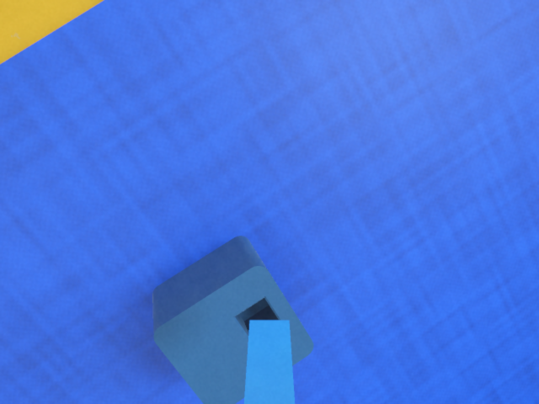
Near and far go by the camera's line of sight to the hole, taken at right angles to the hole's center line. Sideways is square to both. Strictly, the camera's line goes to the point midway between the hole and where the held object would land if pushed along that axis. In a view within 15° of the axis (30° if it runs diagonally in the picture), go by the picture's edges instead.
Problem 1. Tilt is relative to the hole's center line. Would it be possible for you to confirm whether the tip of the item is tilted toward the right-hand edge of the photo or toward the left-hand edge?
It is tilted toward the right-hand edge.

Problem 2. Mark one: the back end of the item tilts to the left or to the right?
left

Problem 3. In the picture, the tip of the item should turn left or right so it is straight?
left

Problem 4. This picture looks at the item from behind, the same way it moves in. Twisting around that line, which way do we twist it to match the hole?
Counterclockwise.

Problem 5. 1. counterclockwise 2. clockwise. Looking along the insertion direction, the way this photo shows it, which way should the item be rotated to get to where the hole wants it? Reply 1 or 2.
1

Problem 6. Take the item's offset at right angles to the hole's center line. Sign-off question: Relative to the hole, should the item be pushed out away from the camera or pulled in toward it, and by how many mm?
Out away from the camera, 16.3 mm
